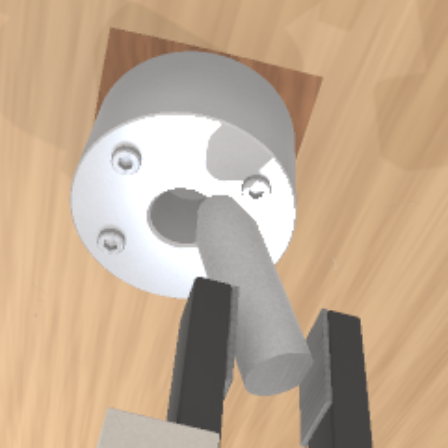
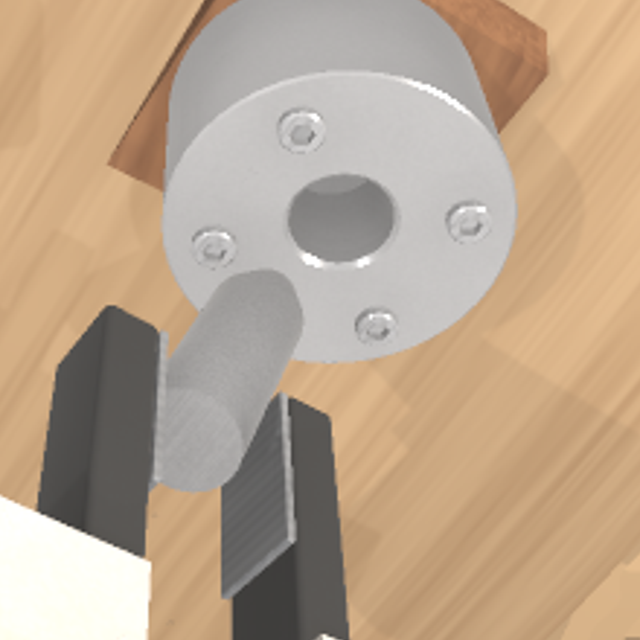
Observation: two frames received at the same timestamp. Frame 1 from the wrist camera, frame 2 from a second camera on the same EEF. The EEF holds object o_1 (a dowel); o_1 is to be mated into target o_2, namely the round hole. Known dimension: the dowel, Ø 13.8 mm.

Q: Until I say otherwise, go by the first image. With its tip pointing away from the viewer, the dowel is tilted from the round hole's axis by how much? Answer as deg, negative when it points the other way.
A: -8
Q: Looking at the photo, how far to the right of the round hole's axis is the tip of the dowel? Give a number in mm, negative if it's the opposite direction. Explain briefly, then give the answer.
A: Tip at [217, 207], round hole at [183, 218]
Gap along the axis ≈ 9.0 mm
Pushed straight in, it lands at [219, 185]
Its miss has a component of 30.9 px to the right
Scale that way ≈ 4.3 px/mm
Offset = 30.9 / 4.3 = 7.2 mm
Answer: 7.2
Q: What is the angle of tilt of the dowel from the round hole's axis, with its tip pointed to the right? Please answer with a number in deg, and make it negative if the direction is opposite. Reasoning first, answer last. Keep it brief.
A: Tip at [217, 207]
30 mm back along its center line: [256, 313]
If it were straight, that would be at [206, 298]
The difference has a component of 52.6 px to the right
At about 5.17 px/mm, that's 52.6 / 5.17 = 10.2 mm
Its back end leans asin(10.2 / 30) = 20° that way, so its tip points to the left
Answer: -20
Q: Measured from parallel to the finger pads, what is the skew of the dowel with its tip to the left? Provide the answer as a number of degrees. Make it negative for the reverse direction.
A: 21
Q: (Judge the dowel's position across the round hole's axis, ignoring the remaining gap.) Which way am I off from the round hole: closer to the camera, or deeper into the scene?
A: Closer to the camera.
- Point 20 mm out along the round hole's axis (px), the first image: [174, 272]
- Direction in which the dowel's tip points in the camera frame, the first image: [-0.29, -0.72, 0.62]
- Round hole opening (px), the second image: [342, 223]
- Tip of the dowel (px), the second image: [268, 295]
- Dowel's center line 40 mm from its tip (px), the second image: [196, 421]
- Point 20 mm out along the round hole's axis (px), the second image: [353, 307]
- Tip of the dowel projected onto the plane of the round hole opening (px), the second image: [266, 258]
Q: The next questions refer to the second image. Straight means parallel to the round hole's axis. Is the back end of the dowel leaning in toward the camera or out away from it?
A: toward
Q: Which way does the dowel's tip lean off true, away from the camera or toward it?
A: Away
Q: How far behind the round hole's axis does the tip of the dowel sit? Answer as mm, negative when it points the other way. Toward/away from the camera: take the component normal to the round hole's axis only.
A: 5.3
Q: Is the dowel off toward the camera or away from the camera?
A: away from the camera
